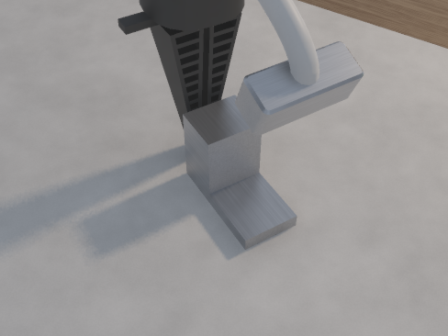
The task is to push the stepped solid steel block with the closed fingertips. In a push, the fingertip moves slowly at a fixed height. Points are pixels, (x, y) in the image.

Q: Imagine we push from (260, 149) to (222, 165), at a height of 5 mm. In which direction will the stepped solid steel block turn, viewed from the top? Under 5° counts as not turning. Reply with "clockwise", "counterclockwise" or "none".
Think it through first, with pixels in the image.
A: In the image, it goes mostly left.
The center of mass is at (228, 160). Projected to the push's height, it's at (228, 179).
The push's line passes above the center of mass.
Pushing left, above the center of mass, turns it counterclockwise.
Answer: counterclockwise
